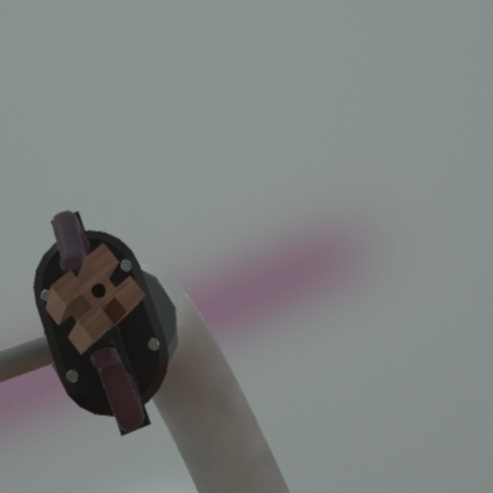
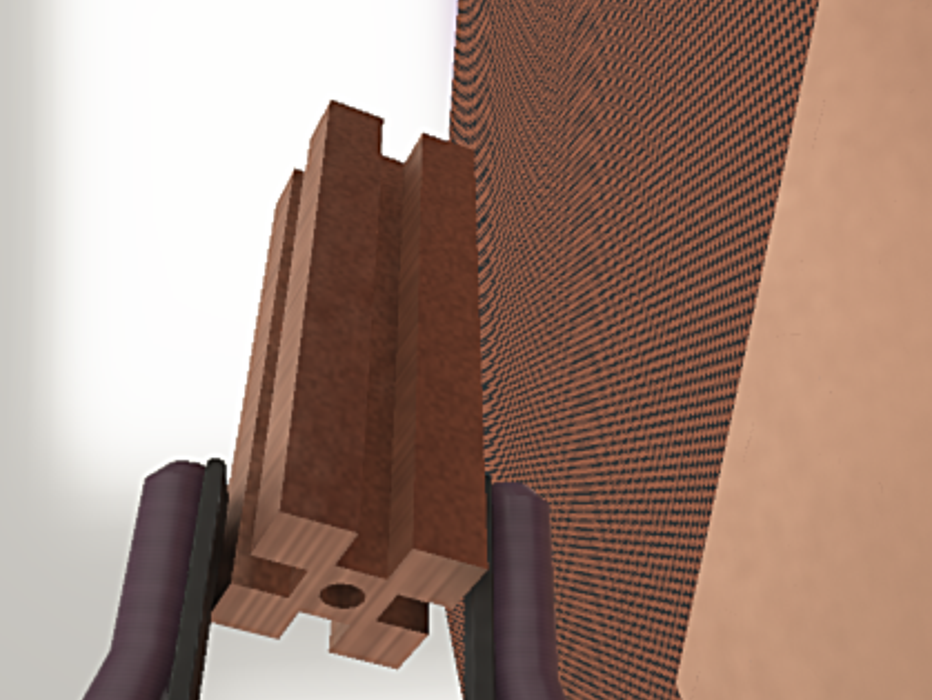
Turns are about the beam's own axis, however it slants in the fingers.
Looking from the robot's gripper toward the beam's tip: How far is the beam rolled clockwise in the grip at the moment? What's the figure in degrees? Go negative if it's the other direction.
+20
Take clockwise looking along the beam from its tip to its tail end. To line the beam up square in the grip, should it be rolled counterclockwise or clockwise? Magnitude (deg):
Clockwise, 20°
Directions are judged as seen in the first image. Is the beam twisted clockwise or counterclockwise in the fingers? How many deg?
Counterclockwise, 20°
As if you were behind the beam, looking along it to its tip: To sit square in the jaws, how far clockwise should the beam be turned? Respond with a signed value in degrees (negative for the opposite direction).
-20
